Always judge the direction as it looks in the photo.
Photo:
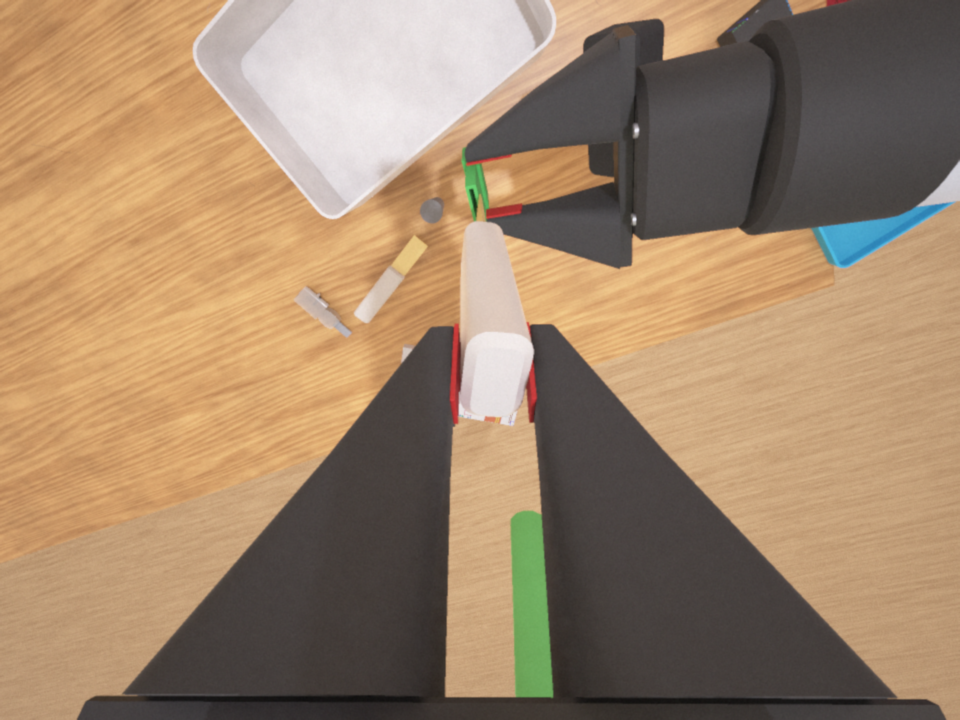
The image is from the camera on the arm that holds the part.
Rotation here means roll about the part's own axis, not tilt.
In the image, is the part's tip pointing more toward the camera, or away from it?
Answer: away

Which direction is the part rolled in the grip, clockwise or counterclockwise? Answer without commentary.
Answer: clockwise
